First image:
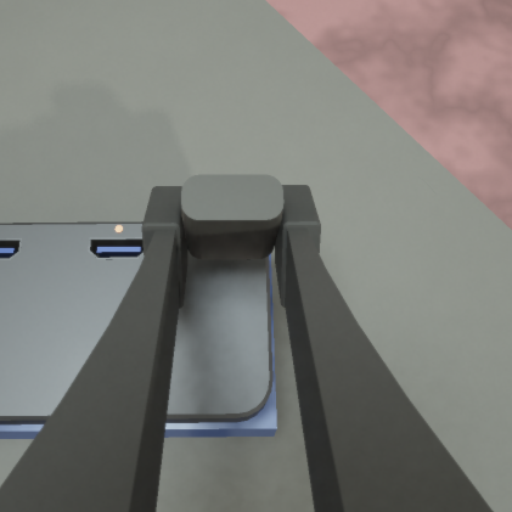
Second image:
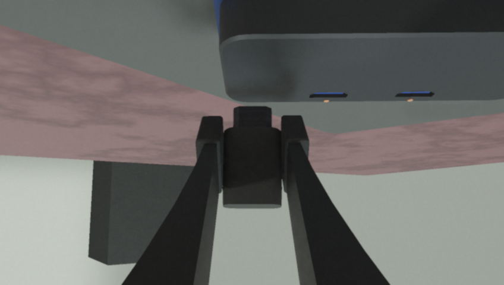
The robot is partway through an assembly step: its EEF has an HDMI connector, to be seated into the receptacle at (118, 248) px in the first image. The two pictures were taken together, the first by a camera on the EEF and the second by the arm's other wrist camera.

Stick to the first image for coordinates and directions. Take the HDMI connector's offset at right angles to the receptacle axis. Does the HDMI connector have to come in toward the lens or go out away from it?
out
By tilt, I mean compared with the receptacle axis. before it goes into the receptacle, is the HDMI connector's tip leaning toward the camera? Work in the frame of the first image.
no
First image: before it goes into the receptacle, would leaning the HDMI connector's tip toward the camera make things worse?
no
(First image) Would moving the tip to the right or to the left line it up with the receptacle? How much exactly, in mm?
left, 27.1 mm
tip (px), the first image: [230, 251]
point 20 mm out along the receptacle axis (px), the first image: [103, 219]
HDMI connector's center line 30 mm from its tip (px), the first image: [232, 208]
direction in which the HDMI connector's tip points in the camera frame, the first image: [-0.01, 0.32, 0.95]
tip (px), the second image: [252, 108]
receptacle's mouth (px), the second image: [328, 95]
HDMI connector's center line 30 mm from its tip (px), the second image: [252, 188]
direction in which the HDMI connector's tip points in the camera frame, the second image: [0.00, -0.95, 0.31]
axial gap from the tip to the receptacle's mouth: 6.2 mm
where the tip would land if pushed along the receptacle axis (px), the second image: [252, 92]
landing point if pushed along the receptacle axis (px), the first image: [230, 258]
